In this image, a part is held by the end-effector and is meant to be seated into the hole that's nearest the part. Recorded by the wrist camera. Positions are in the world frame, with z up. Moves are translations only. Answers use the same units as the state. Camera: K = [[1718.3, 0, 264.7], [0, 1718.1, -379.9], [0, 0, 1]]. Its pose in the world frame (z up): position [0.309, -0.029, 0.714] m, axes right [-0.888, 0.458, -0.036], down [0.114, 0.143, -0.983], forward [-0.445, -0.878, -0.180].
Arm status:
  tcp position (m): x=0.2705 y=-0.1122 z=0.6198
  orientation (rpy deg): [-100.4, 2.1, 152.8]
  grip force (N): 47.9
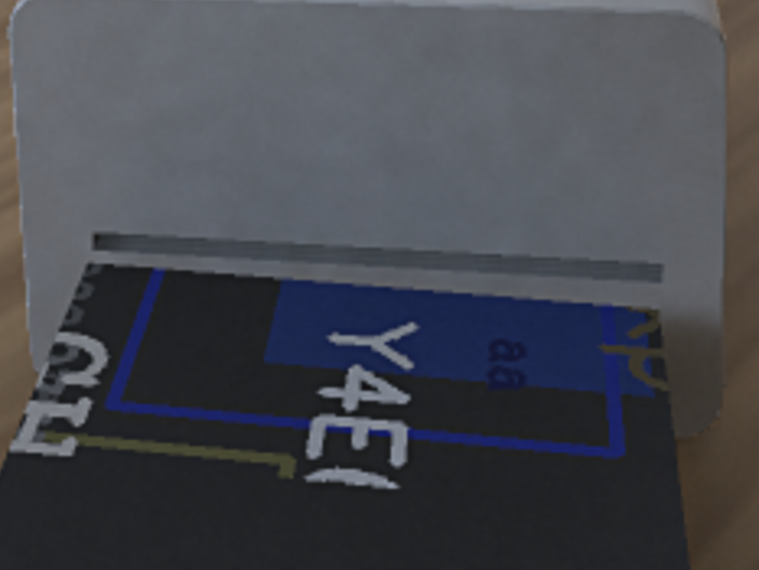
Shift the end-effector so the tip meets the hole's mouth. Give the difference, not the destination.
x=-0.0019 y=-0.0025 z=0.0013
